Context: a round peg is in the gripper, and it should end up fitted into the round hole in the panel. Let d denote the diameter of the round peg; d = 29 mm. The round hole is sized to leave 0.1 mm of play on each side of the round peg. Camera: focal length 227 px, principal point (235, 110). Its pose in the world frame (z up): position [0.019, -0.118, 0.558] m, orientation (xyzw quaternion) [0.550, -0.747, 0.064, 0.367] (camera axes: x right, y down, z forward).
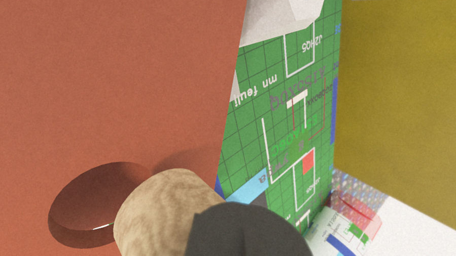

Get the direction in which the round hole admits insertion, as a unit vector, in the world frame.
[0.00, 0.00, -1.00]
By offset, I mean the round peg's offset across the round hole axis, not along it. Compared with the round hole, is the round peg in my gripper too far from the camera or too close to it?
It's too far from the camera.
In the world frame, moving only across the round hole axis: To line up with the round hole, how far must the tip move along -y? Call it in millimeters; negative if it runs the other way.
-12.2
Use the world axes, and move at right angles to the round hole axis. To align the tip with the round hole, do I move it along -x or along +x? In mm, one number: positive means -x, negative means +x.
-5.4
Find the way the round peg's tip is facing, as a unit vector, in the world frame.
[0.03, 0.06, -1.00]
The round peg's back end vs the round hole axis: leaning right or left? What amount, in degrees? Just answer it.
3° right
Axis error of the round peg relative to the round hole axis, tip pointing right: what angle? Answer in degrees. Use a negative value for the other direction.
-3
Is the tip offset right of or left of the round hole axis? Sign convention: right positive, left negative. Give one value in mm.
12.2
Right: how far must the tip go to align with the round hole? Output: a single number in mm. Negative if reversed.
-12.2
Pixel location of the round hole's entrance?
(110, 205)
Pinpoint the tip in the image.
(163, 210)
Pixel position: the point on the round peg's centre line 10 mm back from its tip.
(179, 231)
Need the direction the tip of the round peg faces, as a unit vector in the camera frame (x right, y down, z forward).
[-0.67, -0.31, 0.68]
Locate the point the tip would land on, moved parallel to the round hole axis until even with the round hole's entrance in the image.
(154, 194)
